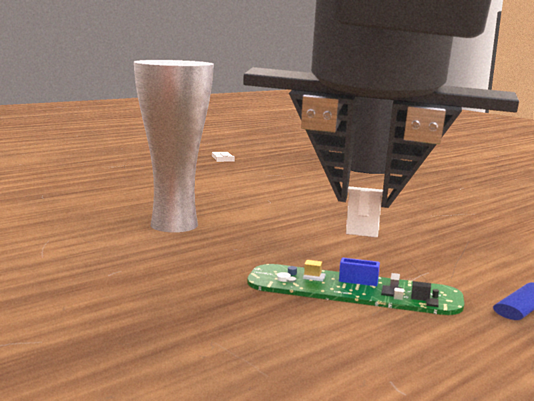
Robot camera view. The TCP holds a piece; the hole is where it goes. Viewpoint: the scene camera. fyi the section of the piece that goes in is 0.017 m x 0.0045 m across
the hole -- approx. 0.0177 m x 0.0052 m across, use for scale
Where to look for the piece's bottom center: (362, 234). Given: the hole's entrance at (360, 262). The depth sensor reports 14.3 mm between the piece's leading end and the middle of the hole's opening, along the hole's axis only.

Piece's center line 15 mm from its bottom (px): (364, 207)
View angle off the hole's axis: 70 degrees
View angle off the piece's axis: 72 degrees
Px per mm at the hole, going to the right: 1.9
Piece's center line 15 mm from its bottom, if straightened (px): (364, 207)
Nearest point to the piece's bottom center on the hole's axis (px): (362, 236)
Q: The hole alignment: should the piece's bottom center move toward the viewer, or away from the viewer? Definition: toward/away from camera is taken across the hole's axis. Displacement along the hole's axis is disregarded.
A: Toward
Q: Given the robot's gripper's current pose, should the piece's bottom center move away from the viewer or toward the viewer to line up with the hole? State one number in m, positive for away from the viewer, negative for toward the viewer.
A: -0.0037
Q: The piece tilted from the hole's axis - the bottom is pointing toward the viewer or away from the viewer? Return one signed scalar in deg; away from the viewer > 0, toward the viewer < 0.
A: 0
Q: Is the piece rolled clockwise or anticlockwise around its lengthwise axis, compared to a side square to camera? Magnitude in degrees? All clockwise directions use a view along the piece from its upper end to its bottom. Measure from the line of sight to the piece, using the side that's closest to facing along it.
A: 4 degrees clockwise
